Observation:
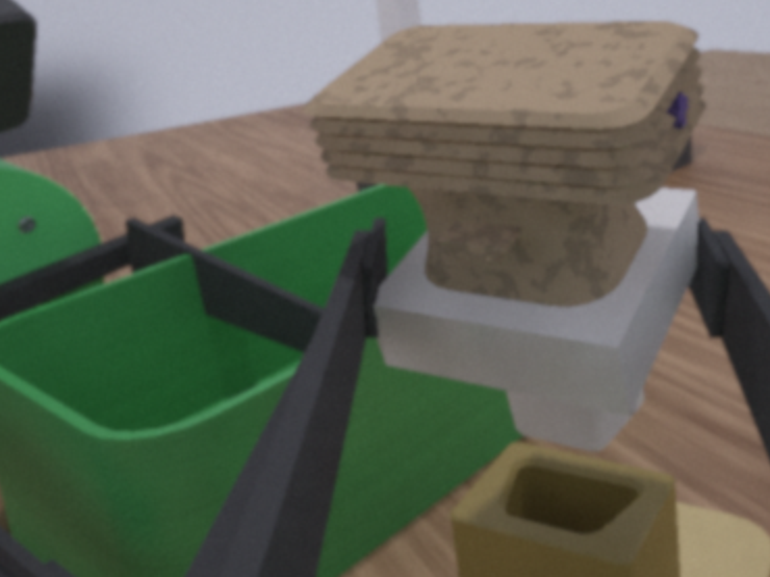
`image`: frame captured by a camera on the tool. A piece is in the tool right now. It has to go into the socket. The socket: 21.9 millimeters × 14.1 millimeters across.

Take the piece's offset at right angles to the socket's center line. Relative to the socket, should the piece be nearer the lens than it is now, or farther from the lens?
Farther
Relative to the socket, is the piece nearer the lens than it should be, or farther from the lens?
Nearer
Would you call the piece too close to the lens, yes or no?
Yes
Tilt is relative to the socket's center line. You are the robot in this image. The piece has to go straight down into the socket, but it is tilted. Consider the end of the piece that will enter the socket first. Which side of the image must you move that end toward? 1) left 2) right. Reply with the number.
1
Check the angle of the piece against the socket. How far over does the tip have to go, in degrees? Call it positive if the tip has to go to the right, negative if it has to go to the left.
-6°
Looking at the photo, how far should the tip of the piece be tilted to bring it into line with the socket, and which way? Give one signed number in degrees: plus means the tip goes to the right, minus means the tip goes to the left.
-6°
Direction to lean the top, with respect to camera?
Away from the camera.
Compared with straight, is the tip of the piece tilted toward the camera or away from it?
The tip is tilted 15° away from the camera.
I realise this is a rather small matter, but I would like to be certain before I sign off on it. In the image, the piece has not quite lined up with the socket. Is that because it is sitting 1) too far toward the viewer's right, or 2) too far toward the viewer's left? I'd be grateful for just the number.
1
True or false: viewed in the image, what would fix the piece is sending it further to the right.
False
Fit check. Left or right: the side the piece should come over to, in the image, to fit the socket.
Left
